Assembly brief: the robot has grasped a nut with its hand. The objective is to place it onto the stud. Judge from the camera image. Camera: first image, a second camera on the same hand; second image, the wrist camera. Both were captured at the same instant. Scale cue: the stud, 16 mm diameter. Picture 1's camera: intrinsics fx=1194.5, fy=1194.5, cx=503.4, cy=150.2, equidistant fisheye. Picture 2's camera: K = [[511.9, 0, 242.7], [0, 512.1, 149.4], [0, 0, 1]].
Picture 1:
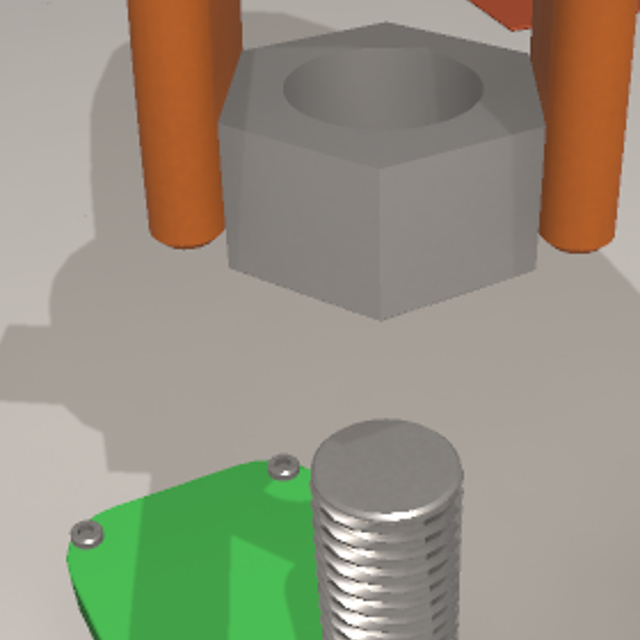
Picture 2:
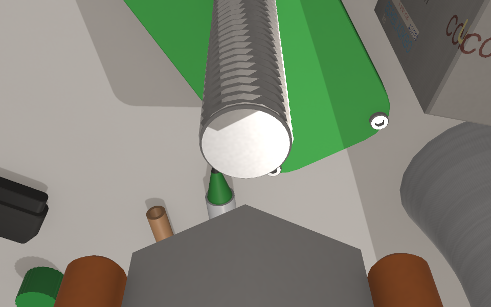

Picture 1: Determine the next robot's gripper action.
It's lined up and straight, so guide it straight on.
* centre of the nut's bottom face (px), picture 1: [383, 226]
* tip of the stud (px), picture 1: [386, 464]
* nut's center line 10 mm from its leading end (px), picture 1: [383, 124]
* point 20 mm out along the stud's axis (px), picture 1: [383, 302]
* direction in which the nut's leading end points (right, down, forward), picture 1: [-0.04, 0.89, 0.45]
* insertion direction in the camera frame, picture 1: [-0.05, 0.89, 0.45]
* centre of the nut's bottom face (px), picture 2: [247, 289]
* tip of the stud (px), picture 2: [245, 145]
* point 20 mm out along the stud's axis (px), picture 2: [246, 238]
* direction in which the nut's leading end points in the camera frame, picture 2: [0.00, -0.63, 0.78]
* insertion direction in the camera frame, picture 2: [0.00, -0.63, 0.78]
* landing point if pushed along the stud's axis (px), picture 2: [245, 145]
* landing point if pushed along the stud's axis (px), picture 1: [386, 464]
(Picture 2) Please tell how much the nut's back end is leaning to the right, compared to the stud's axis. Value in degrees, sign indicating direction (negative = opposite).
0
